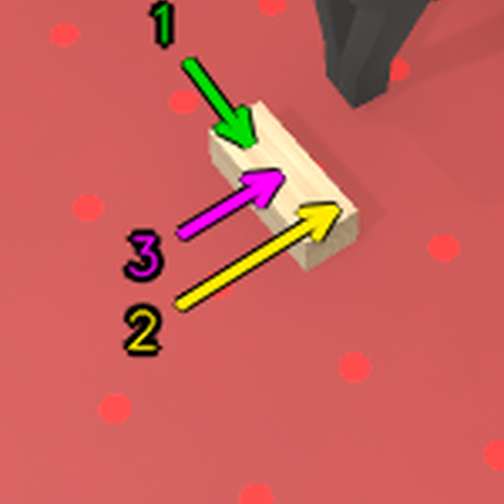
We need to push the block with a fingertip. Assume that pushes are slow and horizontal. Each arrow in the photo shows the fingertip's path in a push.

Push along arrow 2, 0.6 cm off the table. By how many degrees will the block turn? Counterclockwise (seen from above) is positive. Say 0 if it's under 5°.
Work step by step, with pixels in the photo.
The push goes from (181, 304) to (332, 210).
In the photo, it goes mostly right.
The center of mass is at (282, 185).
The push's line passes below the center of mass.
Pushing right, below the center of mass, turns it counterclockwise.
Answer: 46
